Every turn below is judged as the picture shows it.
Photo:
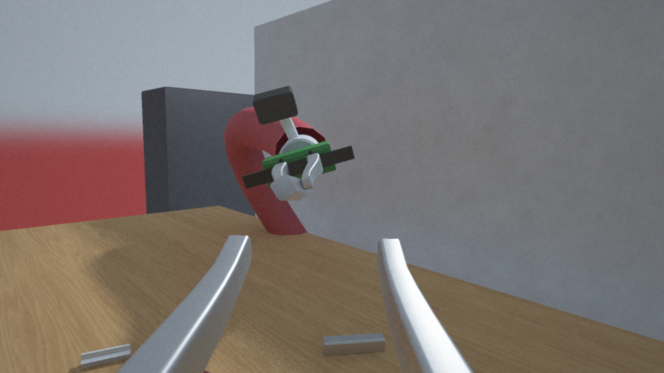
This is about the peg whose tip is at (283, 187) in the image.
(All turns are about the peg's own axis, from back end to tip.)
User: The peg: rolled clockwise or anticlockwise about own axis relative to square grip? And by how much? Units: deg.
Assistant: anticlockwise, 19 degrees
